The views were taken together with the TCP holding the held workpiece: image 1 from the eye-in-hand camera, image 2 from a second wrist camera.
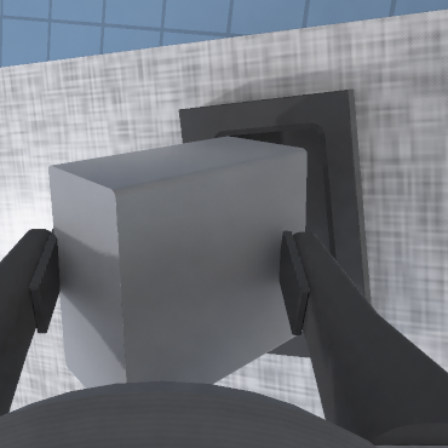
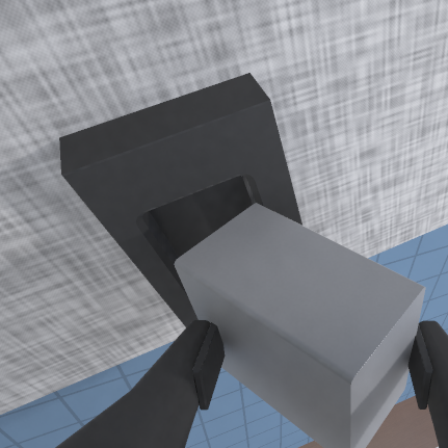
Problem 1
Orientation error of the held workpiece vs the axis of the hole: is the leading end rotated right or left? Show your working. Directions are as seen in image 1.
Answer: Leading end at x=262, y=230
50 mm back along its center line: x=118, y=281
If it were straight, that would be at x=197, y=298
The difference has a component of 93.2 px left
At about 4.03 px/mm, that's 93.2 / 4.03 = 23.1 mm
Its tail end leans asin(23.1 / 50) = 28° that way, so its leading end points right
=> right
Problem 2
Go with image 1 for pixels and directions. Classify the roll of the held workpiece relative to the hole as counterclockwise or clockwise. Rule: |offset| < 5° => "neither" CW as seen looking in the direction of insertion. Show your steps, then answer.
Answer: Across its leading end, its midline runs from x=261, y=313 to x=262, y=141
Matched to the hole, that would run from x=270, y=317 to x=253, y=141
So it's rolled about 8° clockwise
=> clockwise
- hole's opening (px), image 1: x=274, y=216
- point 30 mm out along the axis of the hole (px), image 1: x=247, y=244
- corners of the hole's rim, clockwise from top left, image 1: x=217, y=137, x=318, y=128, x=333, y=300, x=235, y=294
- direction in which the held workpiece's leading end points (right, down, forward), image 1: [0.78, -0.15, 0.61]
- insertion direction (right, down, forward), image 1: [0.40, -0.14, 0.91]
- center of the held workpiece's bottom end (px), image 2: x=236, y=290
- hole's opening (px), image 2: x=224, y=254
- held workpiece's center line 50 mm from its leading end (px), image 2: x=359, y=370
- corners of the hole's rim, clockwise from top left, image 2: x=140, y=218, x=246, y=176, x=284, y=280, x=207, y=315
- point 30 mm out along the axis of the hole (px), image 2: x=250, y=318
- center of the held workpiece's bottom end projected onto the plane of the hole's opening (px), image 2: x=223, y=255
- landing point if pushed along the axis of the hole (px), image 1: x=275, y=216
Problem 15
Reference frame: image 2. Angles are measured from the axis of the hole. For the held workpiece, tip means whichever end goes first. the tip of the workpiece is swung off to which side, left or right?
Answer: left
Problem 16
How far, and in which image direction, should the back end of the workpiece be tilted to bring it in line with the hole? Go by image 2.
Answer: 28° to the left
